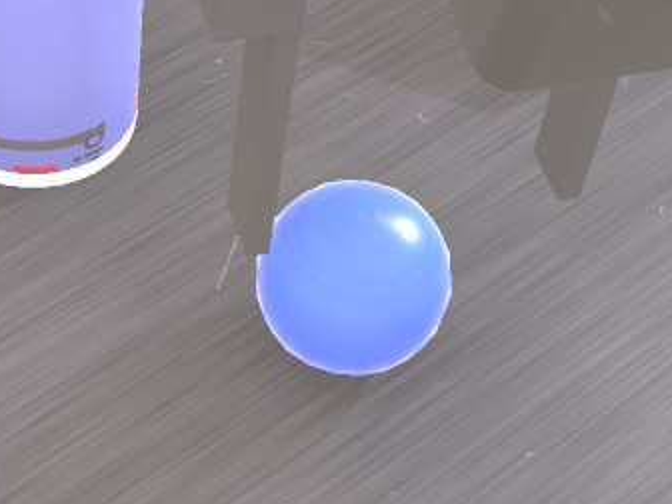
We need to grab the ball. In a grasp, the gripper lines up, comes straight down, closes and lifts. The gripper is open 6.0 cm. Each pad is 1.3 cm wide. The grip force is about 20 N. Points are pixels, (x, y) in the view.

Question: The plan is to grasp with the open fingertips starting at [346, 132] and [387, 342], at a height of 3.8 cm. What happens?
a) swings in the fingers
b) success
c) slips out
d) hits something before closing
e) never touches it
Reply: c
